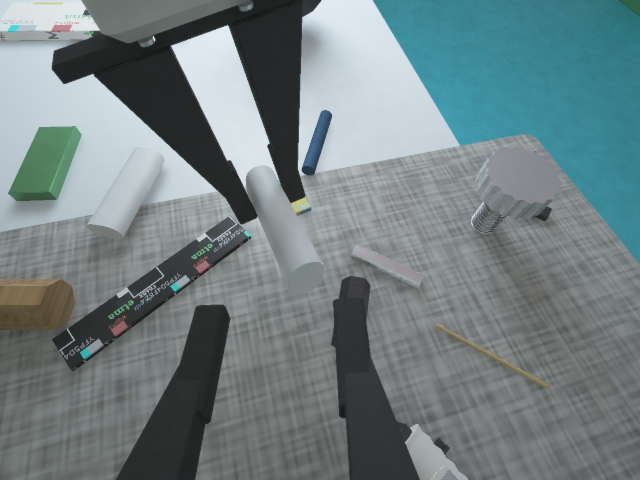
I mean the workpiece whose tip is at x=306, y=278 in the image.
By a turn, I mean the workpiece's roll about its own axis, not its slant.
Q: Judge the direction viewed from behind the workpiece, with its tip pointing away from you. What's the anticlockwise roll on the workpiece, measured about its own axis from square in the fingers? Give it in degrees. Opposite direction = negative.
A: +15
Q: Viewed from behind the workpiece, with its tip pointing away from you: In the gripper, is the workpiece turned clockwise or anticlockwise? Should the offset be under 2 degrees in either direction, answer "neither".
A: Anticlockwise
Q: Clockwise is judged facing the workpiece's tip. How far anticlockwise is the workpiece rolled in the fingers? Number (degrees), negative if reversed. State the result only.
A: -15
